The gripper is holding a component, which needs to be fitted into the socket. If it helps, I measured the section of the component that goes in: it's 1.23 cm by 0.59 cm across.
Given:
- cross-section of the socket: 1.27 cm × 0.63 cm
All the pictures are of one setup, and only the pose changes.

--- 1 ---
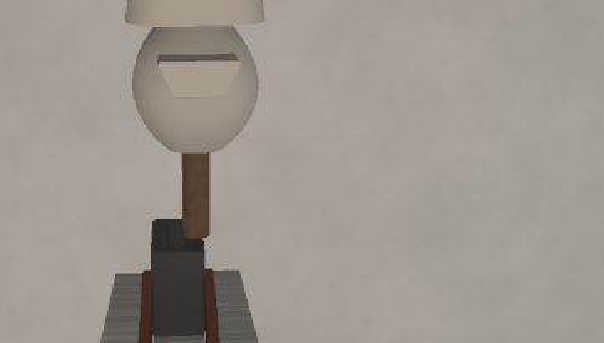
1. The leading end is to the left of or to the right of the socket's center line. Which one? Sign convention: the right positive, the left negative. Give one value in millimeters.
4.4
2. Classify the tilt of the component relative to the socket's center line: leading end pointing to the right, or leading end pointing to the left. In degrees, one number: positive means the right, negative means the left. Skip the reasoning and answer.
0
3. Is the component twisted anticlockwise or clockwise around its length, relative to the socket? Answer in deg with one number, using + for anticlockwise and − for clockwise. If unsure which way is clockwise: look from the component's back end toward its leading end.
1
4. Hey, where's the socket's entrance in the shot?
[177, 234]

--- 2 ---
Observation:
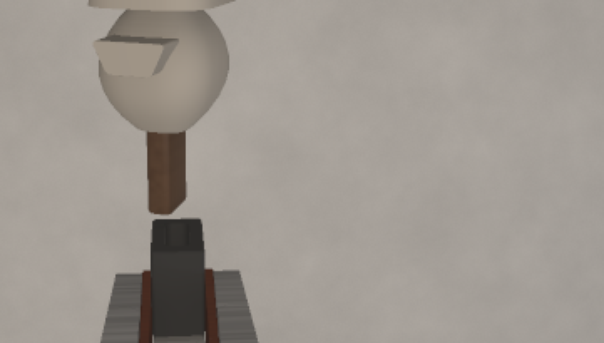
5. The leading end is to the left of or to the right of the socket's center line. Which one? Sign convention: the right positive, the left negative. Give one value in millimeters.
-2.2
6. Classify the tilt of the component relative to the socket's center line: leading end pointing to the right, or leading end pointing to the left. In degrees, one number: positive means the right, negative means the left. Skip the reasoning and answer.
0
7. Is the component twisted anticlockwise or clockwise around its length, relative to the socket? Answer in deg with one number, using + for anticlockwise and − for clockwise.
-23
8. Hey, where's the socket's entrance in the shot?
[177, 234]

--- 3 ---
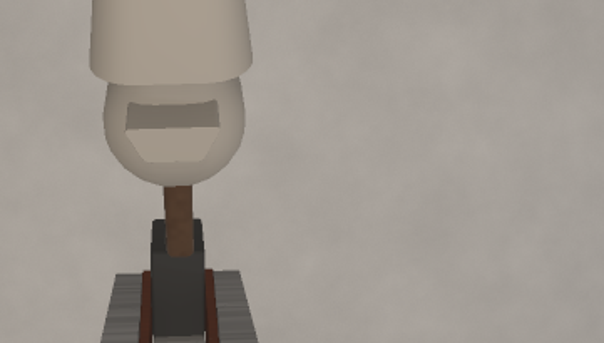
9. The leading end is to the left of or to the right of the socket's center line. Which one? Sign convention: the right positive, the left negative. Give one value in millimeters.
0.7
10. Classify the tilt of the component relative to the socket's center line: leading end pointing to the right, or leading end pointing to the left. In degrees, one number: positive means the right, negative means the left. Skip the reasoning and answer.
1
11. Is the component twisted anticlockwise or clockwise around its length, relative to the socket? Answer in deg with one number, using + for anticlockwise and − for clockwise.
-1
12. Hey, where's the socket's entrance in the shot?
[177, 234]

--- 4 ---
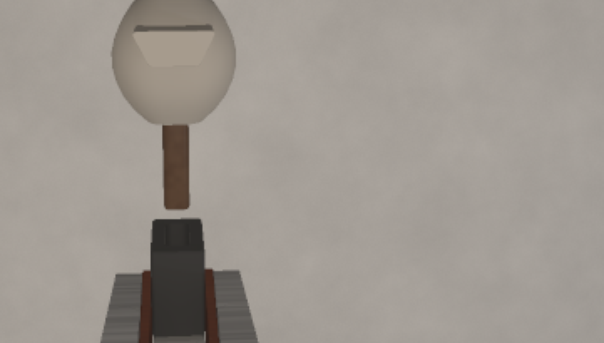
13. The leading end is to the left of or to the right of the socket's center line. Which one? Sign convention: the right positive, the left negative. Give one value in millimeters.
0.0
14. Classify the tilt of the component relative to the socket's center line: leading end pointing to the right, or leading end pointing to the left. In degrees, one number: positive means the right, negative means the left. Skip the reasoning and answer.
0
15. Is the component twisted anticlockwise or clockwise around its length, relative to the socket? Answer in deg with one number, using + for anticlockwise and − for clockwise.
0
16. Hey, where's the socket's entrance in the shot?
[177, 234]

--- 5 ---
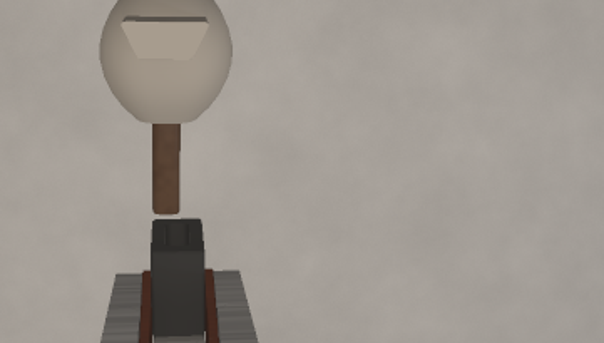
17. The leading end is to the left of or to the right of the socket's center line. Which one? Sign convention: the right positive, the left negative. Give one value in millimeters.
-2.3
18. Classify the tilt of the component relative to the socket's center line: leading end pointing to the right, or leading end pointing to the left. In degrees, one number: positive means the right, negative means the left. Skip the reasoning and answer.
-1
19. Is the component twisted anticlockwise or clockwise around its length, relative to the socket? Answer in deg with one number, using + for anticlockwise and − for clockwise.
0
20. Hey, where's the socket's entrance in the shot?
[177, 234]

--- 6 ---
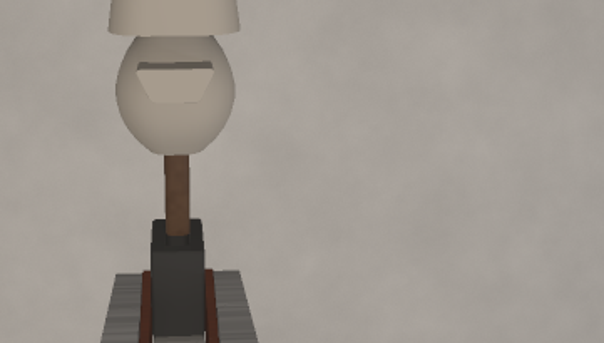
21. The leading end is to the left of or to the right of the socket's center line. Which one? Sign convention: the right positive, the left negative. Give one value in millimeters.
0.2
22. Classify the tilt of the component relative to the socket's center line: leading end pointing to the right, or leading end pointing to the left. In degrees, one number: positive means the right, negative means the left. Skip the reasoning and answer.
0
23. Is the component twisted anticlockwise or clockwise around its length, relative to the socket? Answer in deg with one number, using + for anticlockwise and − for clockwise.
0
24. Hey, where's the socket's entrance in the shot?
[177, 234]

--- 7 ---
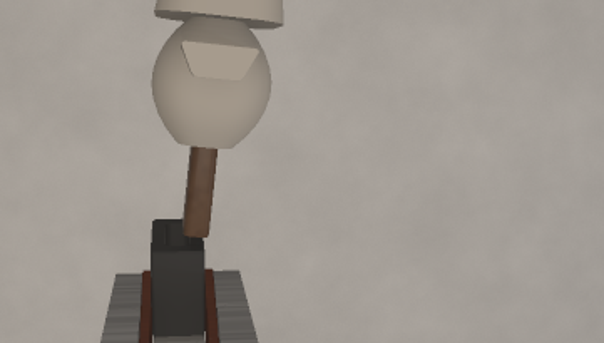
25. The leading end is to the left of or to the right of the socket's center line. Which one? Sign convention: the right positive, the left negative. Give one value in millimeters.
4.2
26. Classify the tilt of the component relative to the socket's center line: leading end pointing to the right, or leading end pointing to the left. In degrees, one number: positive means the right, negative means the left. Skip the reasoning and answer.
-7
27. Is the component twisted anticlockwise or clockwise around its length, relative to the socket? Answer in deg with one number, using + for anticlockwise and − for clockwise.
0
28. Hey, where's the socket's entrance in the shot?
[177, 234]

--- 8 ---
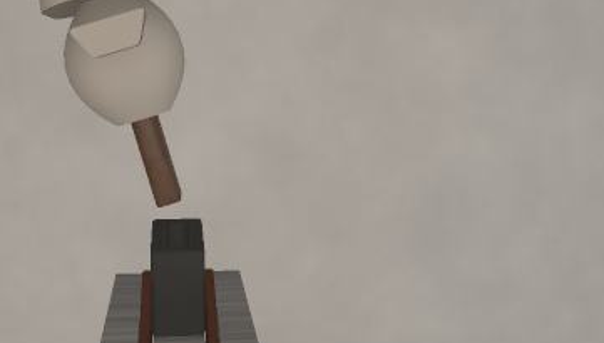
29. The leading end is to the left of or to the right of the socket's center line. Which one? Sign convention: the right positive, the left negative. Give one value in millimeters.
-1.6
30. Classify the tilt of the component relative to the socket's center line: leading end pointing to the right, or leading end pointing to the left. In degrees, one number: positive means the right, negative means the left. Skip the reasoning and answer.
16
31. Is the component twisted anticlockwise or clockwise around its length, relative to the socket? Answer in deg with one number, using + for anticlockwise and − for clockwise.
0
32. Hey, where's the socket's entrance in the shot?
[177, 234]
